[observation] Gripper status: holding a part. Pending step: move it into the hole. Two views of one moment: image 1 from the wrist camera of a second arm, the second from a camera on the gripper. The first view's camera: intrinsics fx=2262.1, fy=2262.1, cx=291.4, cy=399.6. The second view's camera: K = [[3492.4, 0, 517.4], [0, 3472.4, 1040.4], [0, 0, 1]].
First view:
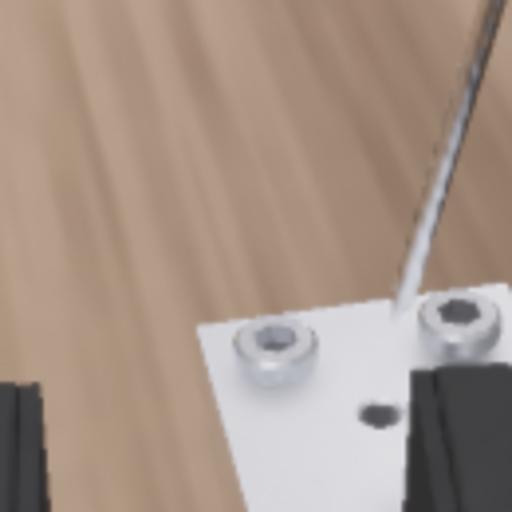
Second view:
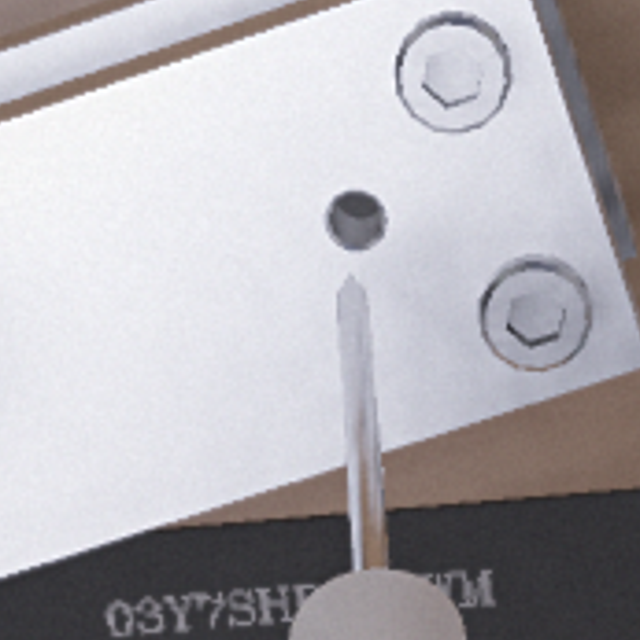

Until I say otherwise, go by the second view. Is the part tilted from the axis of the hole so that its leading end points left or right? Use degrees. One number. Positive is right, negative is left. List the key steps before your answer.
Leading end at (350, 275)
30 mm back along its center line: (371, 560)
If it were straight, that would be at (326, 437)
The difference has a component of 41.3 px right
At about 19.9 px/mm, that's 41.3 / 19.9 = 2.1 mm
Its back end leans asin(2.1 / 30) = 4° that way, so its leading end points left
Final answer: -4

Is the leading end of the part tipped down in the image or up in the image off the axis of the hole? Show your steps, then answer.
Leading end at (350, 275)
30 mm back along its center line: (371, 560)
If it were straight, that would be at (326, 437)
The difference has a component of 128.3 px down in the image
At about 18.95 px/mm, that's 128.3 / 18.95 = 6.8 mm
Its back end leans asin(6.8 / 30) = 13° that way, so its leading end points up in the image
Final answer: up

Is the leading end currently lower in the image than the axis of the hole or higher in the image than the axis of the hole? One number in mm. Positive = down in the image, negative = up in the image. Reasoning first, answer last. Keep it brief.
Leading end at (350, 275), hole at (355, 220)
Gap along the axis ≈ 8.6 mm
Pushed straight in, it lands at (356, 236)
Its miss has a component of 15.7 px down in the image
Scale that way ≈ 16.64 px/mm
Offset = 15.7 / 16.64 = 0.9 mm
Final answer: 0.9
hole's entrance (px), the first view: (380, 412)
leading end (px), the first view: (393, 326)
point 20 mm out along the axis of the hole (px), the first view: (382, 199)
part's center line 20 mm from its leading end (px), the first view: (463, 98)
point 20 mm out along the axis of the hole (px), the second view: (341, 314)
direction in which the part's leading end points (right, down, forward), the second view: [-0.07, -0.65, 0.75]
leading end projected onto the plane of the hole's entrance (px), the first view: (392, 413)
